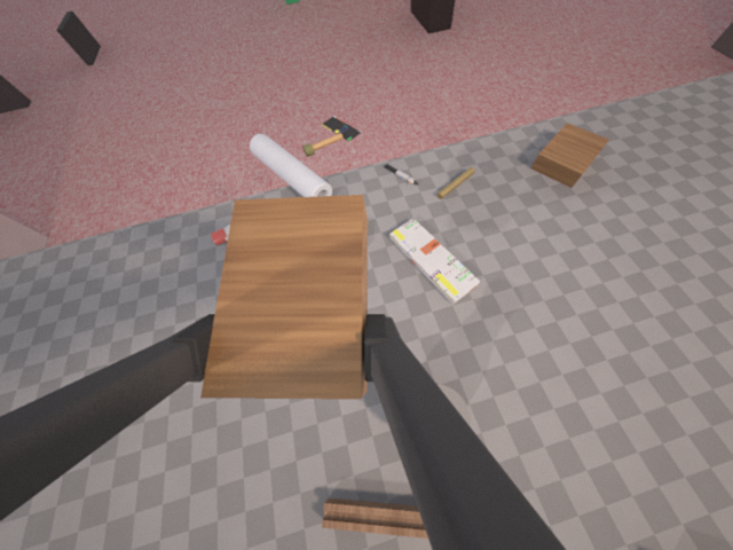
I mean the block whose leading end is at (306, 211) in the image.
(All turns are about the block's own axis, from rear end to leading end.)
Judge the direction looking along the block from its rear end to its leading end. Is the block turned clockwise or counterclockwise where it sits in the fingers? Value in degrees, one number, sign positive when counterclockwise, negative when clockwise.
4
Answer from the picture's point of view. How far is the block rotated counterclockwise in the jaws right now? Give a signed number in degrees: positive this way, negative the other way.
4
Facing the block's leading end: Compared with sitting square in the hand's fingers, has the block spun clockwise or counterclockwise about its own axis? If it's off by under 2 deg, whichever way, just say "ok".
clockwise
